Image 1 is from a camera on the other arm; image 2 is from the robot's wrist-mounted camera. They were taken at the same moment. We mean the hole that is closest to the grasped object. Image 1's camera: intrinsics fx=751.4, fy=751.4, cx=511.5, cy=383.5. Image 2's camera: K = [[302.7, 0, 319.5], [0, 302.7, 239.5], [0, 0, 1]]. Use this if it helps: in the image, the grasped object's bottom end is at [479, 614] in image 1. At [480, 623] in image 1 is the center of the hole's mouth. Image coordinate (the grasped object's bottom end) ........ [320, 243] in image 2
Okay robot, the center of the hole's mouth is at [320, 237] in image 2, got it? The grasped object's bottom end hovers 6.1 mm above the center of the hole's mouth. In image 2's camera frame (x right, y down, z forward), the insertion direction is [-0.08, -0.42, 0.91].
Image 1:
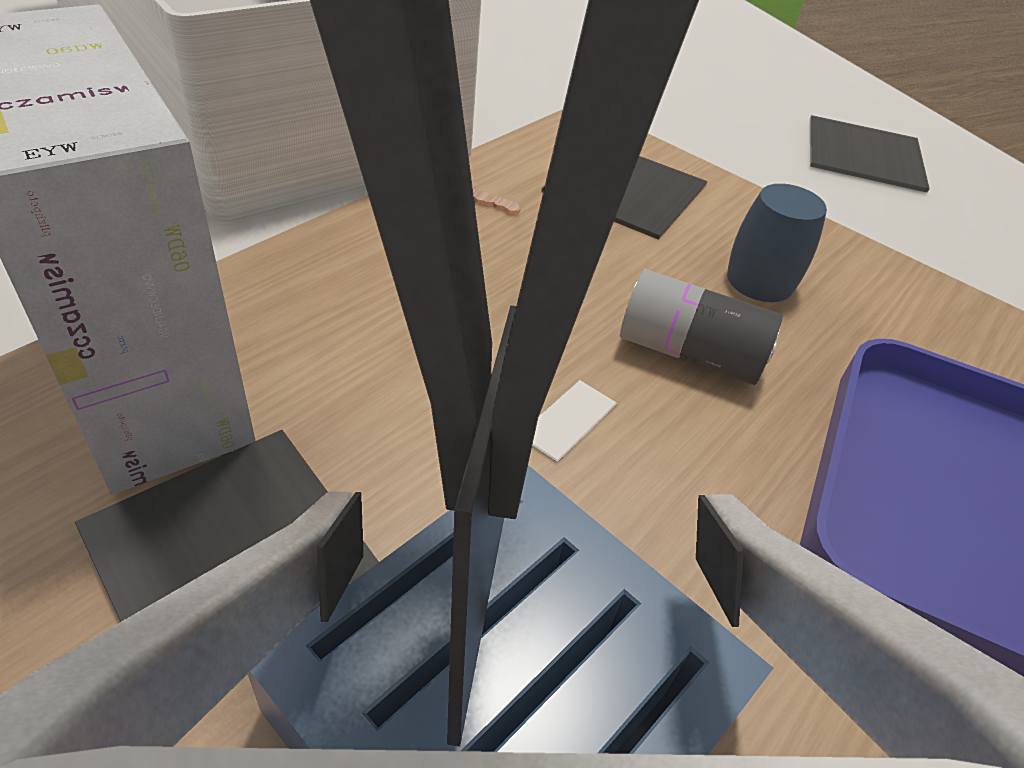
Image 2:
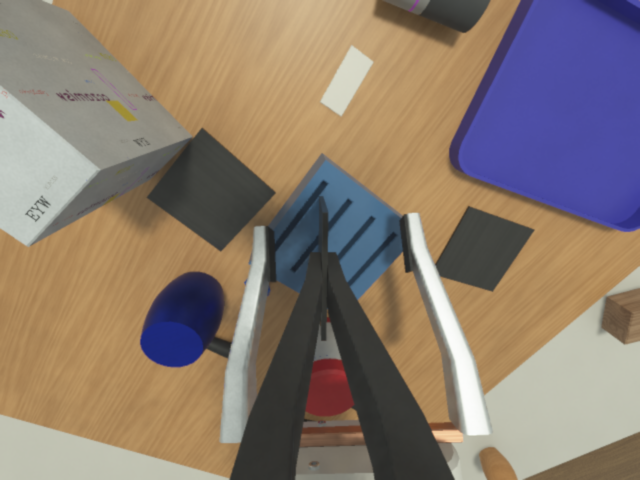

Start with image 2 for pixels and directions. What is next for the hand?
Tilt the grasped object's back end 10° away from the camera, pivoting on its leading end. Twist it 36° clockwise, as seen from its back end. Shift the grasped object 1 mm right and 1 mm toward the camera. Then push it straight in.
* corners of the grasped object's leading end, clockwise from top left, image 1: [494, 517], [504, 518], [460, 746], [447, 744]
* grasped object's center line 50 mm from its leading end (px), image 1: [492, 430]
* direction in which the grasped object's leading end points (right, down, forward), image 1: [-0.07, 0.82, 0.57]
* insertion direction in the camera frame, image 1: [-0.10, 0.70, 0.71]
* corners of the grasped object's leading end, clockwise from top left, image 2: [319, 195], [323, 195], [322, 287], [318, 287]
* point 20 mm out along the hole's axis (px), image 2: [323, 252]
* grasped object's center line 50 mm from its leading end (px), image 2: [323, 272]
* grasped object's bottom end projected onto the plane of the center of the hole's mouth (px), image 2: [319, 239]
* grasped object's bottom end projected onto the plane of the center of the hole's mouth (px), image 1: [478, 628]
